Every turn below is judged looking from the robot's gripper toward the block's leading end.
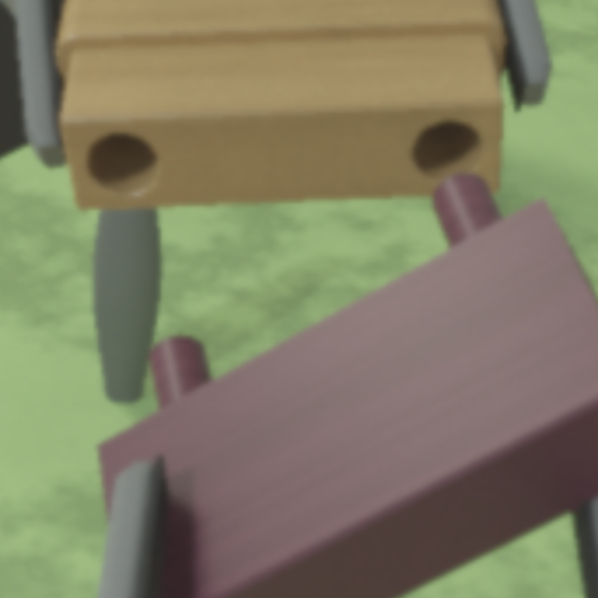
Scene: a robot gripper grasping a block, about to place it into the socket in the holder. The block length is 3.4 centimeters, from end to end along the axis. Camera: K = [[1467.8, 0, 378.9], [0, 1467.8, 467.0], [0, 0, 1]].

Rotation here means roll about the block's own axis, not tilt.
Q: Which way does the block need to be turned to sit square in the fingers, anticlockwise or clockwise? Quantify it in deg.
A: clockwise, 27°
